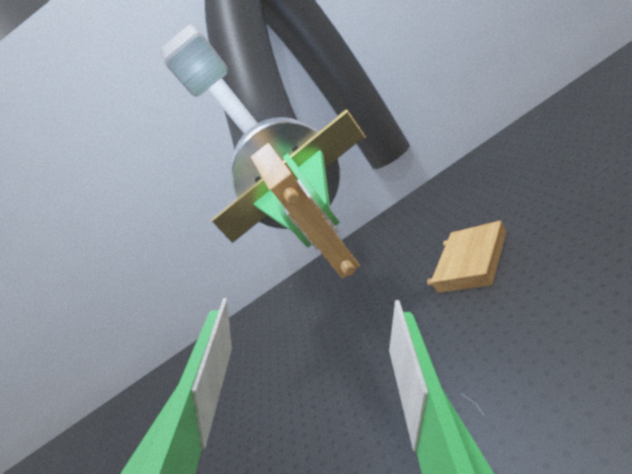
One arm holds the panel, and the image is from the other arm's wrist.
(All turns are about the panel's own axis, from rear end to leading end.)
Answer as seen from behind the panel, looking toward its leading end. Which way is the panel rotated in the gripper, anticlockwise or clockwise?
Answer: anticlockwise
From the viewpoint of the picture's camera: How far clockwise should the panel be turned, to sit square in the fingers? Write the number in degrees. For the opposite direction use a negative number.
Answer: -2
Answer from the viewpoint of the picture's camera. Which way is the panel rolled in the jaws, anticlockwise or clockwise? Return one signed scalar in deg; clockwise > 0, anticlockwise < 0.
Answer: 2
